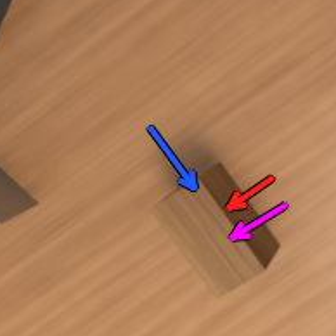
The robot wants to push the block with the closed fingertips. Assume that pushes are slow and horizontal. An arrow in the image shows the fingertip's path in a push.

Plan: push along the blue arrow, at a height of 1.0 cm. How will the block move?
It slides along with almost no turn.
